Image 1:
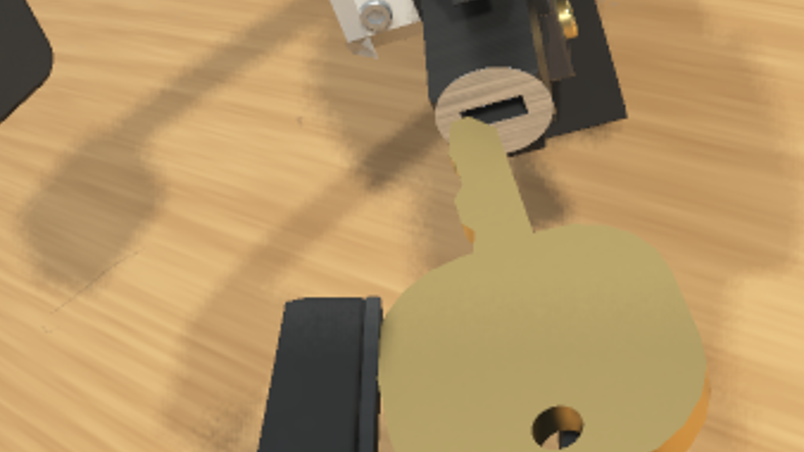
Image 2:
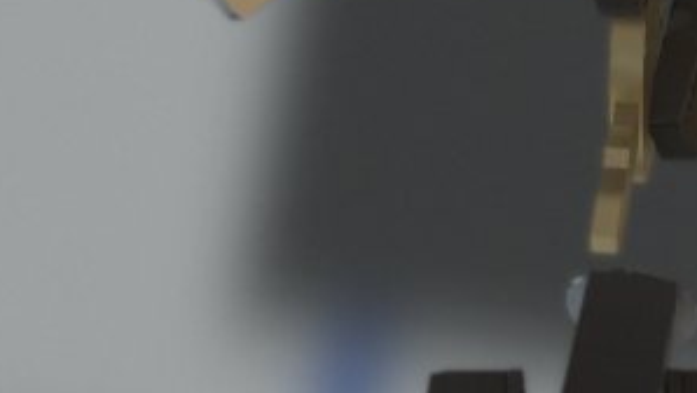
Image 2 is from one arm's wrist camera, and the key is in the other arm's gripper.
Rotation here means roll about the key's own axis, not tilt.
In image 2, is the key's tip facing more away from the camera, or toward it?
toward
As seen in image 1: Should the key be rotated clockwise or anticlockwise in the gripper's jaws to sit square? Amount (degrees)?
15 degrees clockwise
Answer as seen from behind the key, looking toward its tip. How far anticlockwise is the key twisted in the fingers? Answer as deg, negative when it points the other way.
15
